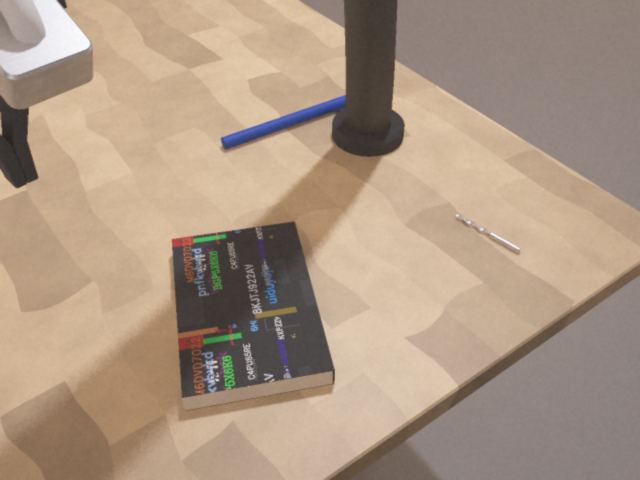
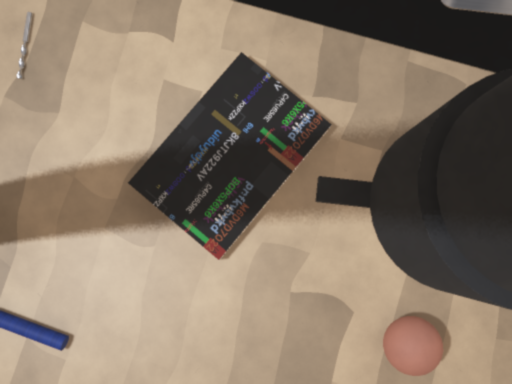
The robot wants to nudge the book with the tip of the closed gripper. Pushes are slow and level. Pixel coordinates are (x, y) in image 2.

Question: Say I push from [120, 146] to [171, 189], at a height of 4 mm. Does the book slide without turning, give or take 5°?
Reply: No.
